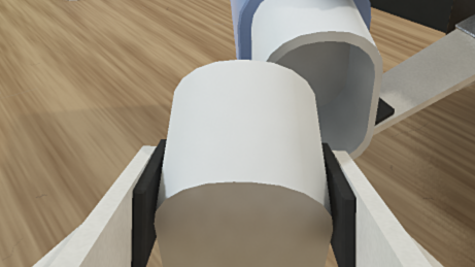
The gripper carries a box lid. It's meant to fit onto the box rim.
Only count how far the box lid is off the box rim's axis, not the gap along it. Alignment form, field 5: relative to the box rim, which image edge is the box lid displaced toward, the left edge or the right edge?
Left edge
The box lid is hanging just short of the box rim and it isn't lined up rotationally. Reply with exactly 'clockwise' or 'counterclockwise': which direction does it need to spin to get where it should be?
counterclockwise
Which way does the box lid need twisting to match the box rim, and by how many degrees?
Counterclockwise, 2°
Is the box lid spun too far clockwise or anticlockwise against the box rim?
clockwise
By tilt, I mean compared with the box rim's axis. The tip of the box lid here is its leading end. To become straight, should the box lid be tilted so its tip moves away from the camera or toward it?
It should be tilted so its tip moves away from the camera.
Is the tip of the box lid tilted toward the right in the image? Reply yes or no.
yes
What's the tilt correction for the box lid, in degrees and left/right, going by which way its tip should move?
6° left
